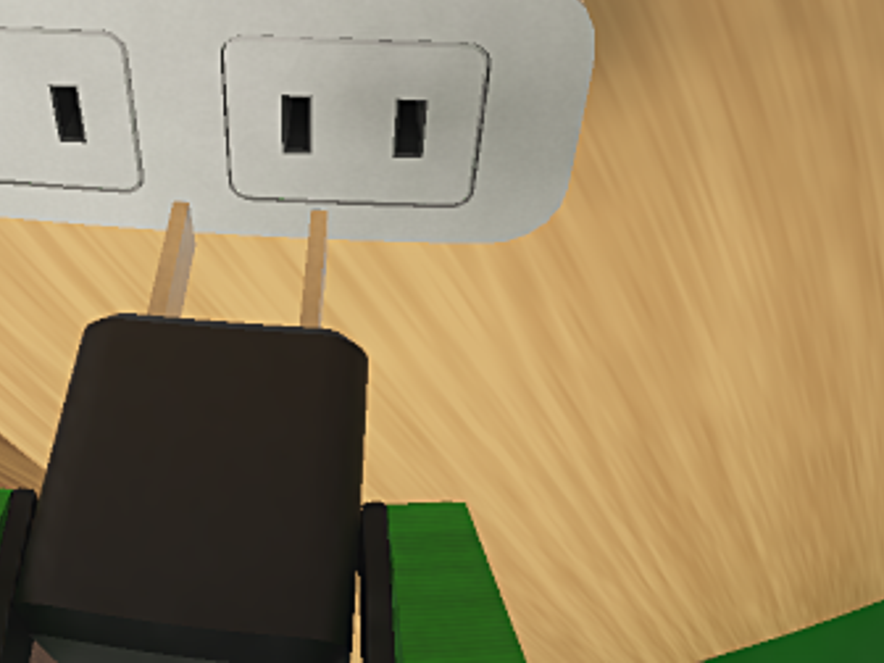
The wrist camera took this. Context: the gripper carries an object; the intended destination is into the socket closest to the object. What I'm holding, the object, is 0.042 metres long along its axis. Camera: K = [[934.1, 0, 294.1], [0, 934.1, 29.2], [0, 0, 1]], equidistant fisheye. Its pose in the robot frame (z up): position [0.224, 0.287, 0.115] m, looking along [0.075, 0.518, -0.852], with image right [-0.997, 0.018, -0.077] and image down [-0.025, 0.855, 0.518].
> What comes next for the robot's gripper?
Swing the object's back end 7.1 degrees towards the camera, pivoting on its tip. Move the object 9 mm right and 3 mm away from the camera. Then guide it straight in.

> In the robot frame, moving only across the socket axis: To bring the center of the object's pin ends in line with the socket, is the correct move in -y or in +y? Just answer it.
+y

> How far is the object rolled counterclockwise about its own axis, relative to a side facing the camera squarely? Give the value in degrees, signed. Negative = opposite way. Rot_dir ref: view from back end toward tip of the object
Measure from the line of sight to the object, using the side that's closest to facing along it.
8.5

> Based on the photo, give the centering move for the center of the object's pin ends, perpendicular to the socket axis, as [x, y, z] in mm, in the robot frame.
[-9.0, 3.5, 0.0]

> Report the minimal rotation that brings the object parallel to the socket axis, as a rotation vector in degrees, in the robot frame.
[7, -1, 0]

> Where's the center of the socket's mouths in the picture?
(353, 127)

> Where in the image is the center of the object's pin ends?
(252, 225)

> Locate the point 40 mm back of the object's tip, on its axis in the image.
(186, 649)

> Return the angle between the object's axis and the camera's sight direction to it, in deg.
51.0 degrees

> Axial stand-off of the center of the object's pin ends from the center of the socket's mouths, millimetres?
20 mm

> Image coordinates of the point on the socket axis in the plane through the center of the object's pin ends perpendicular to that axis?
(347, 255)

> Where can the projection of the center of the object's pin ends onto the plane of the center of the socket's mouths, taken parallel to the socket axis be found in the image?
(272, 100)
